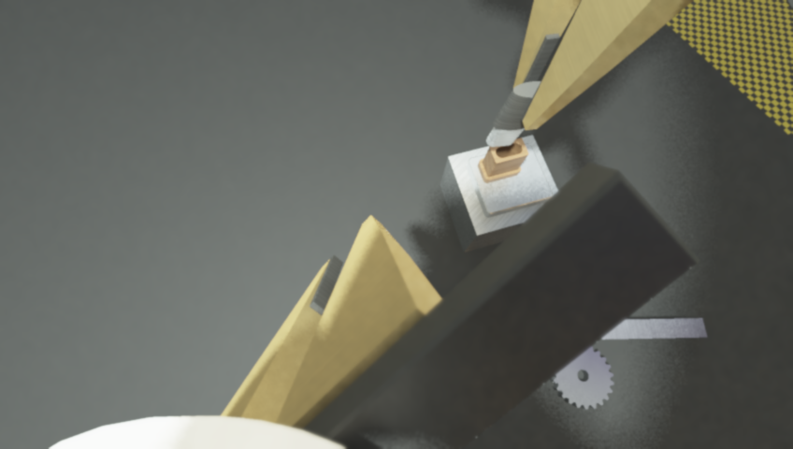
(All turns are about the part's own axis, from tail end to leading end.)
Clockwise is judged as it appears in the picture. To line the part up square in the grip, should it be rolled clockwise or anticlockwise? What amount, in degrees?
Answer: 0.1 degrees clockwise
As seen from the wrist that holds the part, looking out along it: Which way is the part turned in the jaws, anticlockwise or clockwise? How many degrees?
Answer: 0.1 degrees anticlockwise
